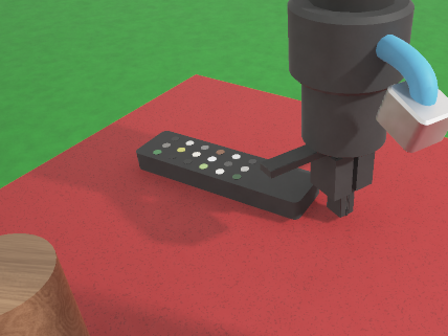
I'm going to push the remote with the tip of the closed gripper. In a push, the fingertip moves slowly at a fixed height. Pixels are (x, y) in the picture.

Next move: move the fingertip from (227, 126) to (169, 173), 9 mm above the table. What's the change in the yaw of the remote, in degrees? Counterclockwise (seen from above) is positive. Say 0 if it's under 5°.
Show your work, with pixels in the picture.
In the picture, it goes mostly left.
The center of mass is at (225, 171).
The push's line passes above the center of mass.
Pushing left, above the center of mass, turns it counterclockwise.
Answer: 34
